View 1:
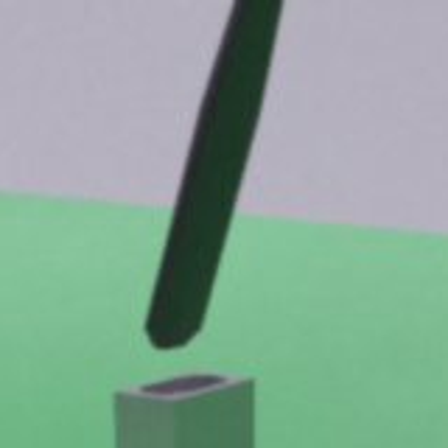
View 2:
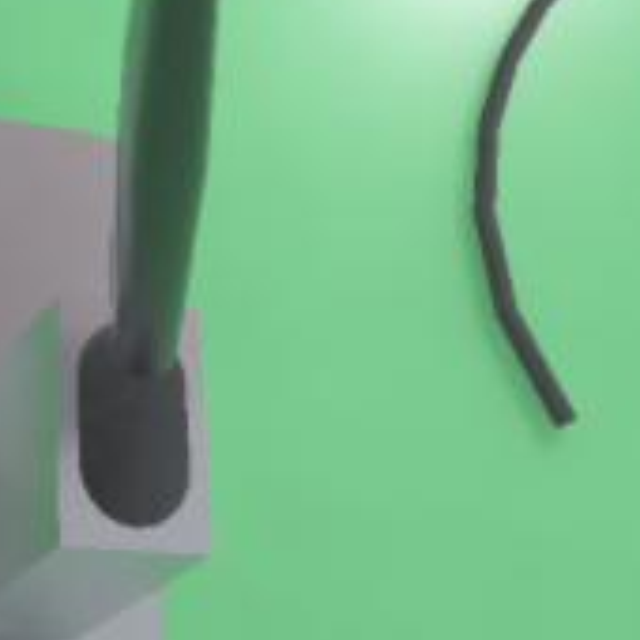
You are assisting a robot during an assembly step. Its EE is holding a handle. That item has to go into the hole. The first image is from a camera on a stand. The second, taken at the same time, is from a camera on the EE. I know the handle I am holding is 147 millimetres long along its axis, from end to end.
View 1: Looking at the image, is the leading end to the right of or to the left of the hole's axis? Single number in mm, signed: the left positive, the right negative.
3.3
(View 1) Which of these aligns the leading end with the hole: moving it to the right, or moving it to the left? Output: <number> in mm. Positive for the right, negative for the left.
3.3
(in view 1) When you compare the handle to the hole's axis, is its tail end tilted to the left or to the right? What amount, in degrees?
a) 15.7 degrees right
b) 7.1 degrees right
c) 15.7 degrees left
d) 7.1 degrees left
a
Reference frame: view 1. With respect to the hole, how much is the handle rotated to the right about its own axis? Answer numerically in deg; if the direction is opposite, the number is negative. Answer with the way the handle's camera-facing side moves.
1.2
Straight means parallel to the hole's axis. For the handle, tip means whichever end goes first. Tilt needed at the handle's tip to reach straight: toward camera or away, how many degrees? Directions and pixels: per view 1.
Toward, 12.7°
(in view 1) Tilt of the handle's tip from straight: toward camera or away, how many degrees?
Away, 12.7°
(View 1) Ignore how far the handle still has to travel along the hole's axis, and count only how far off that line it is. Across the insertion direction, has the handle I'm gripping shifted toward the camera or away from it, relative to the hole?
It has shifted toward the camera.
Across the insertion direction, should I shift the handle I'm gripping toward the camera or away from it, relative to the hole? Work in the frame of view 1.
I should shift it away from the camera.
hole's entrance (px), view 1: (184, 384)
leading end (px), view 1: (168, 344)
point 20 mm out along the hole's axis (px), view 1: (181, 297)
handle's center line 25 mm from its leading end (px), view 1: (196, 239)
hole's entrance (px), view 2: (133, 420)
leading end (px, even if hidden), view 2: (142, 315)
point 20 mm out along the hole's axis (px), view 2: (202, 362)
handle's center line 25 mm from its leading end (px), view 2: (151, 230)
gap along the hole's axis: 10.8 mm
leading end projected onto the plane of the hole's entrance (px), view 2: (108, 347)
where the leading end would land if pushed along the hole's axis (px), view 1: (170, 392)
